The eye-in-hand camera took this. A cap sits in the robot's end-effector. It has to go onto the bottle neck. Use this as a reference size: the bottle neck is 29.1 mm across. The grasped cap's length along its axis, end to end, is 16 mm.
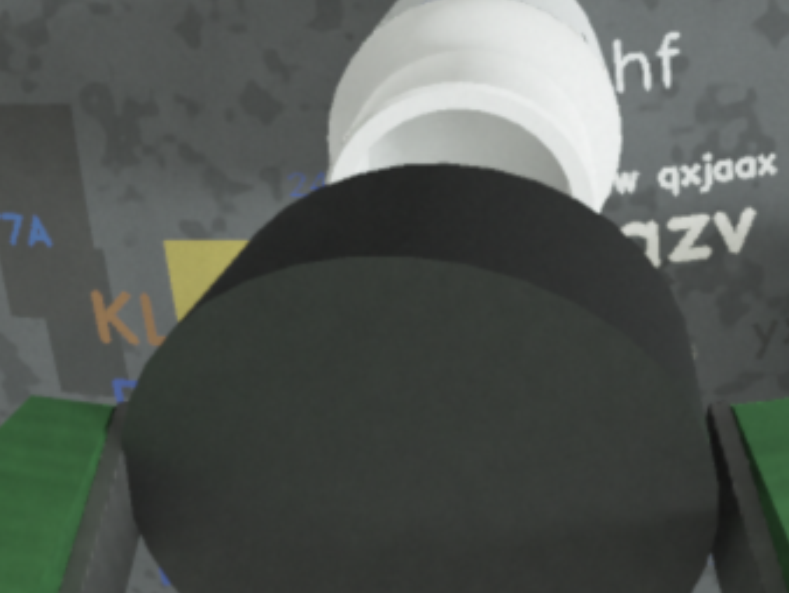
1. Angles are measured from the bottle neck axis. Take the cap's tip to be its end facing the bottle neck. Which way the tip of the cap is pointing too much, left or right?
It points too much to the right.
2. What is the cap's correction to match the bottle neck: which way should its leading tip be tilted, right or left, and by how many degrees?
Left, 3 degrees
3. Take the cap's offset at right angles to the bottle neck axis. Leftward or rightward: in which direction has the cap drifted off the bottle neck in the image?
Rightward
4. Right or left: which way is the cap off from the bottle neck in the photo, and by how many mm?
Right, 1.2 mm
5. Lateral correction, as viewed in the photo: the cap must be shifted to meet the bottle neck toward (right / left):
Left
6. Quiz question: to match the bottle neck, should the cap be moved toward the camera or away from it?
Away from it
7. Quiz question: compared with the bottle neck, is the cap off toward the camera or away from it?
Toward it
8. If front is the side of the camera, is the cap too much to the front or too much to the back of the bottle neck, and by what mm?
Too much to the front, 1.8 mm.
